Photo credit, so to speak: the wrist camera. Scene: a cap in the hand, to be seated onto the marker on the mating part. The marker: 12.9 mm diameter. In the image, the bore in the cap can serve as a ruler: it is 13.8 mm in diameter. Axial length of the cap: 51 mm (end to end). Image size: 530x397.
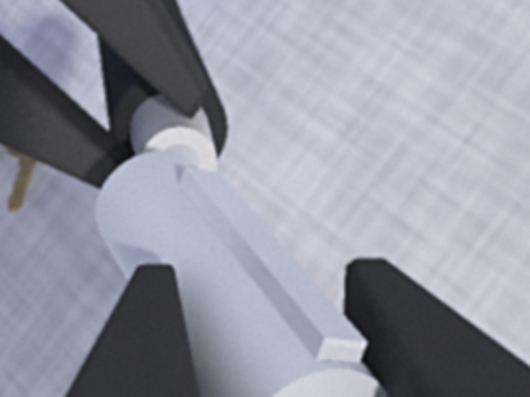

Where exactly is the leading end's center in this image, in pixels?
(151, 204)

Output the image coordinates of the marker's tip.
(186, 189)

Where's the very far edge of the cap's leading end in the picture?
(162, 253)

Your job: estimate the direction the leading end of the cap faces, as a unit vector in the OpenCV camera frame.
[-0.28, -0.32, 0.90]

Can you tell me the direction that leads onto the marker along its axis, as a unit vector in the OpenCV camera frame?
[-0.03, -0.24, 0.97]

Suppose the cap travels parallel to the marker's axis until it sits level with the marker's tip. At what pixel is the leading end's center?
(148, 189)

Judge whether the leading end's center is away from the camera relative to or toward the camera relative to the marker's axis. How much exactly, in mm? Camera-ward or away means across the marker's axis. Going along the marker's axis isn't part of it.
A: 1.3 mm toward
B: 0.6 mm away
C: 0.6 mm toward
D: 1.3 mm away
A

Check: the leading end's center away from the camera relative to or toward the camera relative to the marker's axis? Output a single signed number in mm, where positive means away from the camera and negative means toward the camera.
-1.3

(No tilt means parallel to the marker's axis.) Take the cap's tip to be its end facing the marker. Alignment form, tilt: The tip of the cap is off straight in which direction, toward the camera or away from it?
The tip is off straight by 9° toward the camera.

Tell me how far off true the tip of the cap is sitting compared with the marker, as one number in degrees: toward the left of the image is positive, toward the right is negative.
13°
